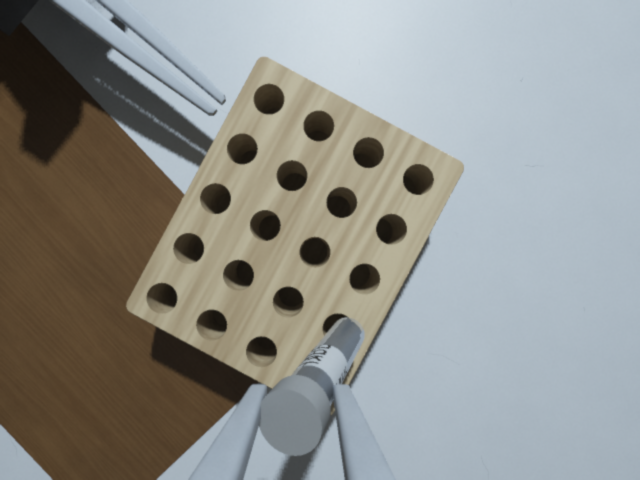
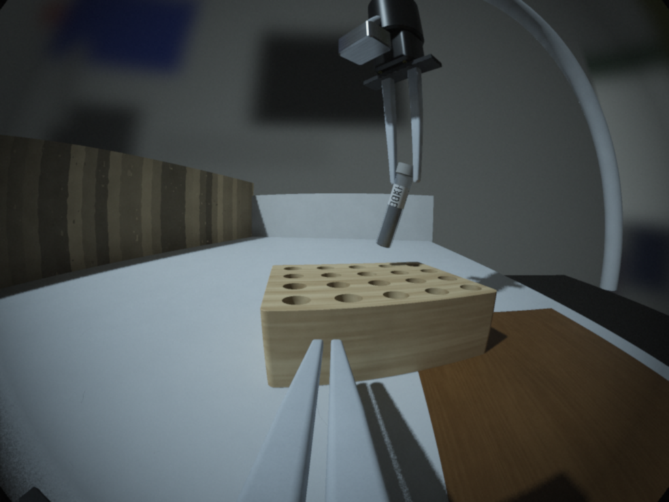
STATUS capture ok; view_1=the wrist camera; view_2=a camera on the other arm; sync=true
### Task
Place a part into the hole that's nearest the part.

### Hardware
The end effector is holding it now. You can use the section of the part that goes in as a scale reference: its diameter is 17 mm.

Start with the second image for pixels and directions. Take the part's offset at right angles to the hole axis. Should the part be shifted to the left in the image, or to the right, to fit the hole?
It should be shifted to the right.
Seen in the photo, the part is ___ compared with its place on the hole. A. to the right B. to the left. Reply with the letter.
B
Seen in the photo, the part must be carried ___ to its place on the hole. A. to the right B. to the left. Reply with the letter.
A
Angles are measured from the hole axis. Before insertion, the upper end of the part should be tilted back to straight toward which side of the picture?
Left
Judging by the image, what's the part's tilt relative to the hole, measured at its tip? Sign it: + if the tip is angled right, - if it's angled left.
-16°
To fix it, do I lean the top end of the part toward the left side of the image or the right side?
Left side
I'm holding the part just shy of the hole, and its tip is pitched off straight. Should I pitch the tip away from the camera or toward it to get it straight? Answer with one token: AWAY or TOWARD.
TOWARD
